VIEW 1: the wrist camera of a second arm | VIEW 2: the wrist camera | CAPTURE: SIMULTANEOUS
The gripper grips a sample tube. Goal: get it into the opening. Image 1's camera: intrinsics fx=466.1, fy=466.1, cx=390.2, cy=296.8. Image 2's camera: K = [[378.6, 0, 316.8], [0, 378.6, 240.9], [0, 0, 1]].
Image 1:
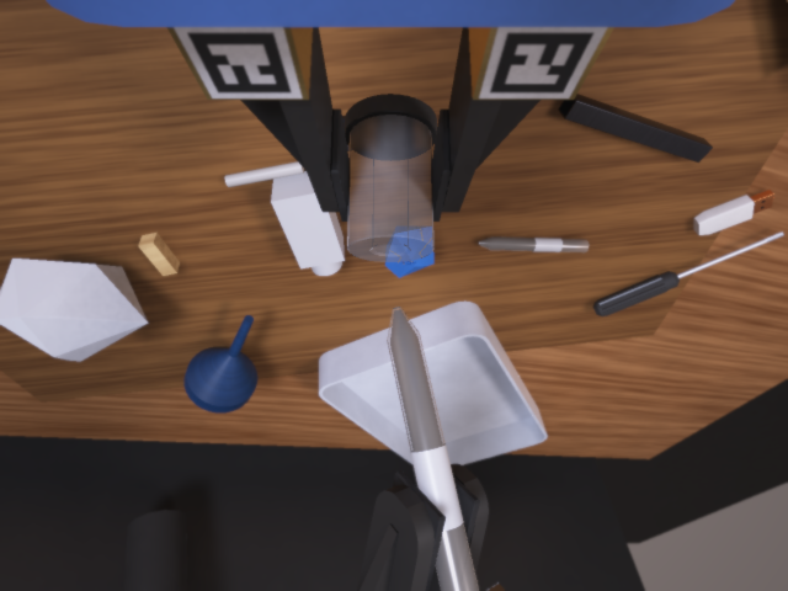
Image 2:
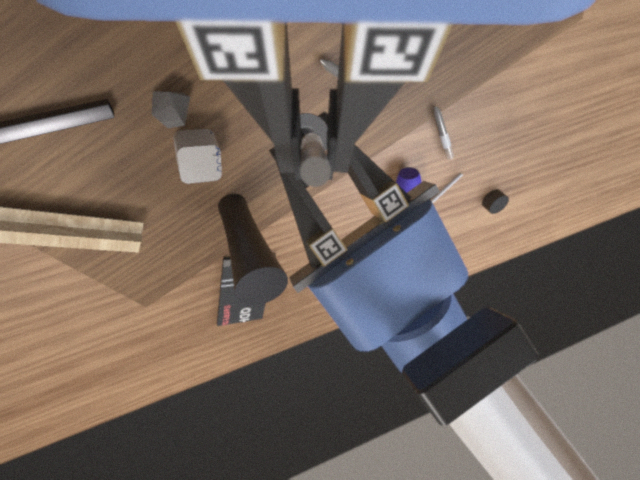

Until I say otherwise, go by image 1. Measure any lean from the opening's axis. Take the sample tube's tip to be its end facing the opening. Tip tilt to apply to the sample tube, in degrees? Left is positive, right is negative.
-12°
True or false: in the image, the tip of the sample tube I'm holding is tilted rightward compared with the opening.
False
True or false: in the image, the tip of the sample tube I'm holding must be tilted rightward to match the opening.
True
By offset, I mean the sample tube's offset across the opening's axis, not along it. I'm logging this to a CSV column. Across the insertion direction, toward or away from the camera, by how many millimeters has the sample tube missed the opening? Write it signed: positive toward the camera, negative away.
1
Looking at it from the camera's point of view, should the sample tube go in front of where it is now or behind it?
behind
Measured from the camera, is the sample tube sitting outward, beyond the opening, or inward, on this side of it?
Inward
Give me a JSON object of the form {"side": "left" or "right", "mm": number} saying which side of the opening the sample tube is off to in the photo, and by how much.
{"side": "right", "mm": 2}
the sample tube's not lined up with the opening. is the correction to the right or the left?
to the left
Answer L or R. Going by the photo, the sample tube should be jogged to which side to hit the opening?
L
